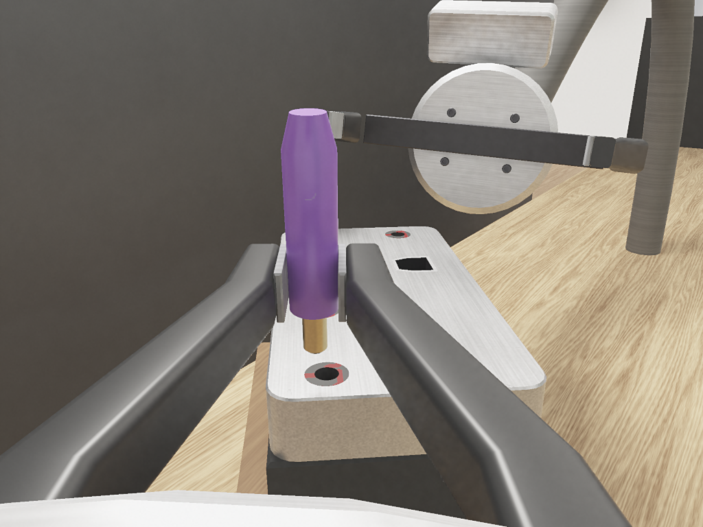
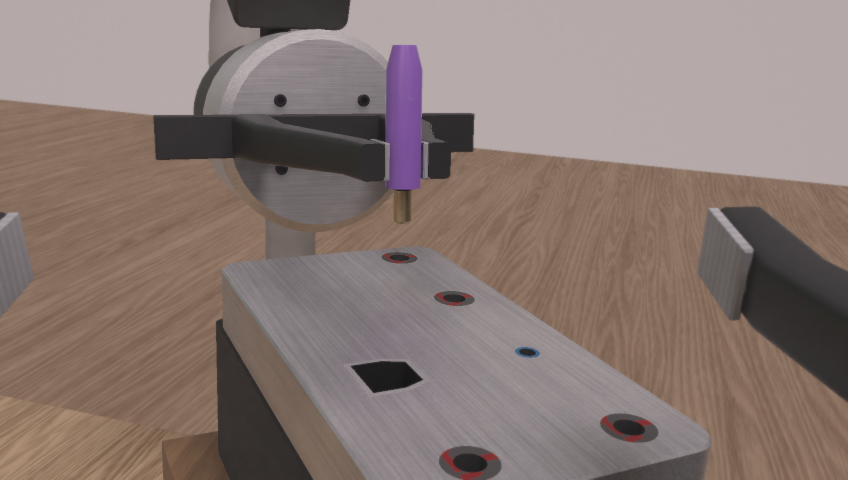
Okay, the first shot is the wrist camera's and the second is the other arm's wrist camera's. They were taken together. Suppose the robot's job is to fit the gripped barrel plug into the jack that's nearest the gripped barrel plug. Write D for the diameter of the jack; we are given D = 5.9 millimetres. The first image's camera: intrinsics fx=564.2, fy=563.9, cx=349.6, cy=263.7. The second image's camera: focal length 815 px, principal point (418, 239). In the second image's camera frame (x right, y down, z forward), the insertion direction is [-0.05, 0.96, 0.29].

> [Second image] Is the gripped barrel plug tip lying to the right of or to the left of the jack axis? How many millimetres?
0 mm
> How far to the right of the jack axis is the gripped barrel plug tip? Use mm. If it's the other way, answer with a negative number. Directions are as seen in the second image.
0
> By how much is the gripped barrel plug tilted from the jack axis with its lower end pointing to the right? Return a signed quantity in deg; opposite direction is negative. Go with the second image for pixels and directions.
2
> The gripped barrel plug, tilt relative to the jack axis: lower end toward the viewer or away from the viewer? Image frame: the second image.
Toward
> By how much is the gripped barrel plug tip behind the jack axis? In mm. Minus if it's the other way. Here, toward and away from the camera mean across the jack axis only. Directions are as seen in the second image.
5
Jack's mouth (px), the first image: (326, 373)
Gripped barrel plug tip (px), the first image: (315, 349)
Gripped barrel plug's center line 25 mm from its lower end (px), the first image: (312, 247)
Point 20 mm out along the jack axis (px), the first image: (324, 297)
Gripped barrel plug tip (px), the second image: (402, 222)
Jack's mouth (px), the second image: (399, 257)
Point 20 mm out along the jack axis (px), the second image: (402, 193)
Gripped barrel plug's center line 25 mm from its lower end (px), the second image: (403, 140)
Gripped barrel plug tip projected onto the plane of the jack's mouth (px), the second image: (400, 252)
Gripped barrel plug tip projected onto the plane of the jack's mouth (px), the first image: (316, 385)
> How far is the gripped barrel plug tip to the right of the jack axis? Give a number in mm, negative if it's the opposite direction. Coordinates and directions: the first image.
-2
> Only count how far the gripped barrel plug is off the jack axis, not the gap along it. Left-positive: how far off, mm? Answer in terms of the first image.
2 mm
